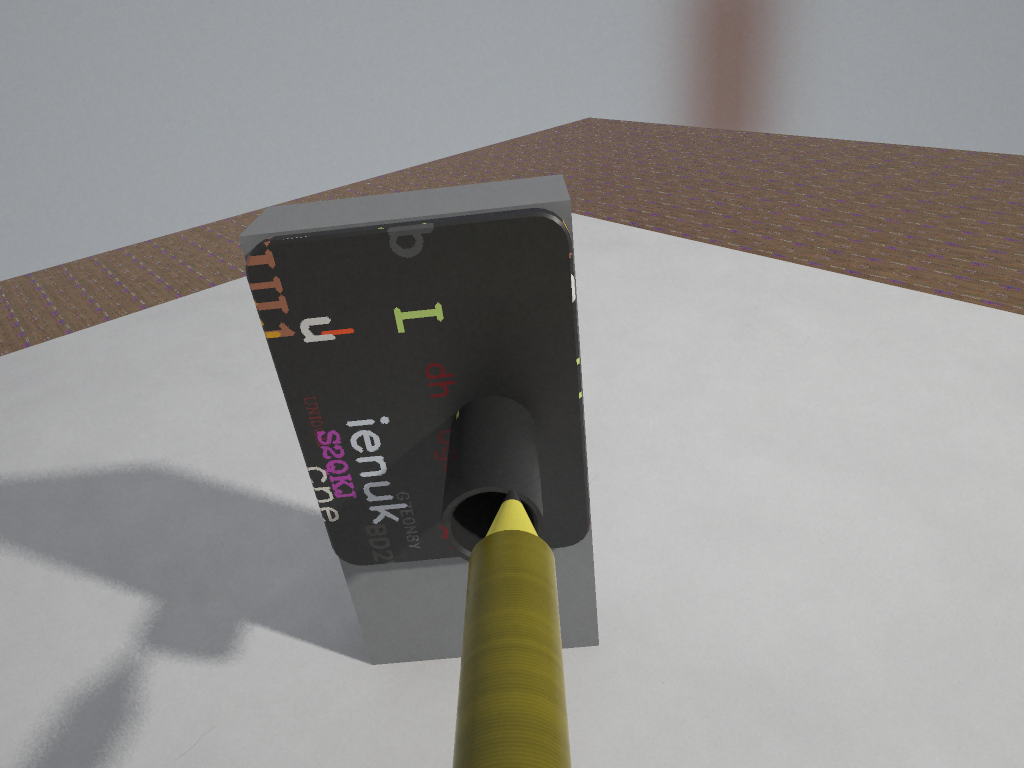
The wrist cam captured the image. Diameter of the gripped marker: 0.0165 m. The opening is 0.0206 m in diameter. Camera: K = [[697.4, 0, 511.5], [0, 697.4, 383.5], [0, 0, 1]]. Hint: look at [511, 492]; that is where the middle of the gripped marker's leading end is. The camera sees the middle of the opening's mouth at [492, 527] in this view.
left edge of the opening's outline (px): [450, 528]
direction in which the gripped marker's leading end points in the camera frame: [0.00, -0.45, 0.89]

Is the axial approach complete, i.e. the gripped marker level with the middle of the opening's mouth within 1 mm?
no
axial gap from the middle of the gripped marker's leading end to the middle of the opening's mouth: 8.4 mm

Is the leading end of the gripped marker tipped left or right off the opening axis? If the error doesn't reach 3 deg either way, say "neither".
neither

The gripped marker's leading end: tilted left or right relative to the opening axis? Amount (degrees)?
1 deg right

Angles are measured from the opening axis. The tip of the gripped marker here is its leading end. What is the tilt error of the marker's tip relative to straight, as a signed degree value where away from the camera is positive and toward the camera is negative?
+3°

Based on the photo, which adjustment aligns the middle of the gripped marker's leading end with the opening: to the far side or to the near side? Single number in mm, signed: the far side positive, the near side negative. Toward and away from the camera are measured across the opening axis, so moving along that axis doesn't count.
17.5

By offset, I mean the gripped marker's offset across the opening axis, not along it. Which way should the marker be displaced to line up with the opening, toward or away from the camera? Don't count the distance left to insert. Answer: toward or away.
away

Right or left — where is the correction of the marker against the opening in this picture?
Left
